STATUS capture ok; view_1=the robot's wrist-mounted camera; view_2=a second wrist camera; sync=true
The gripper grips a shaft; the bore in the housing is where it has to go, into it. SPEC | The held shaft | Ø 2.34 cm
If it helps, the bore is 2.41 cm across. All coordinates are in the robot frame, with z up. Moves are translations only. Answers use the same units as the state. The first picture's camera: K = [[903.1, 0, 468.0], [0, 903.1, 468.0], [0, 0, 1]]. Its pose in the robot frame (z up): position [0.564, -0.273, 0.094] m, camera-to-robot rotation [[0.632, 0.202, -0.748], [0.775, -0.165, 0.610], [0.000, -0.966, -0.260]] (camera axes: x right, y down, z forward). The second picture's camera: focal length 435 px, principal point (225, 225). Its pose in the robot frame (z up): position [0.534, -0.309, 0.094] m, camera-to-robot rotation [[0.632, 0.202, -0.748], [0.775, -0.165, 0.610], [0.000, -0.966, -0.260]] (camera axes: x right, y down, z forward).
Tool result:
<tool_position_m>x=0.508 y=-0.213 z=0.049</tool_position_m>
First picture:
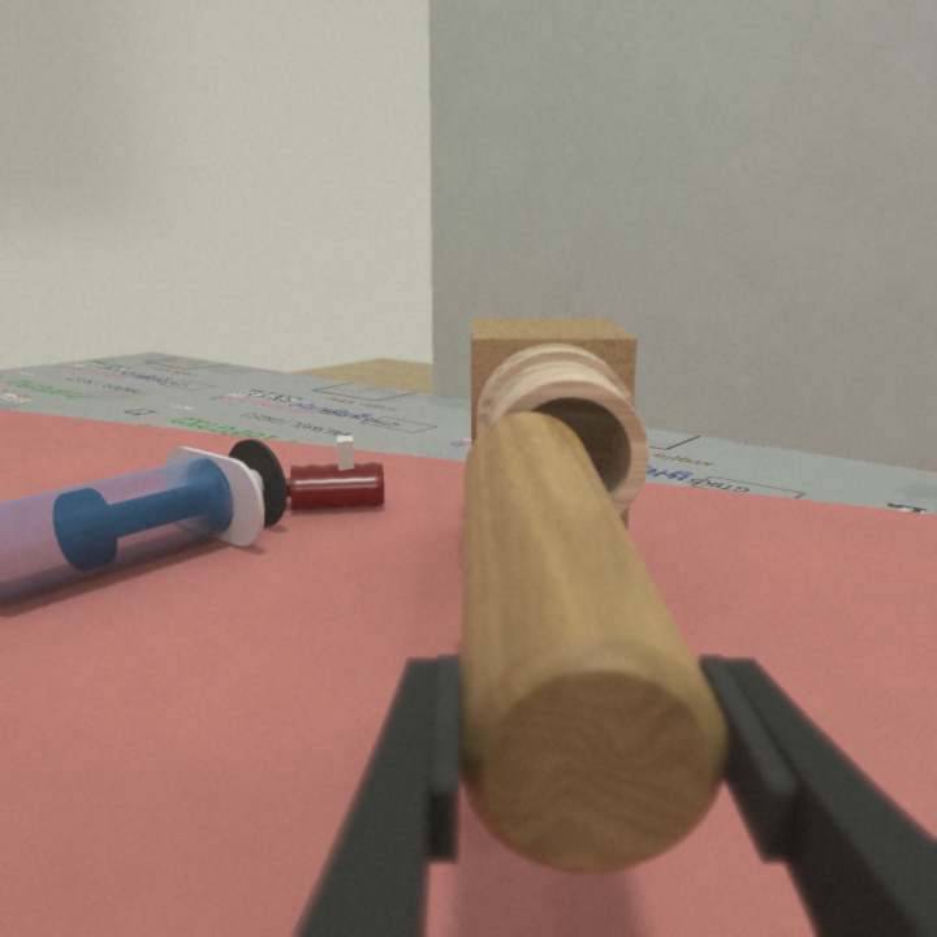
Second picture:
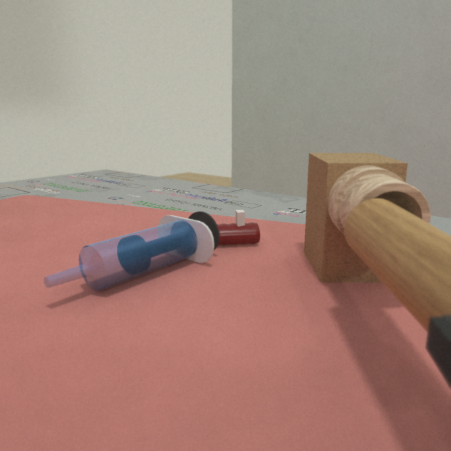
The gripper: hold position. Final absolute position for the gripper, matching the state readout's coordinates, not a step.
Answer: x=0.508 y=-0.213 z=0.049
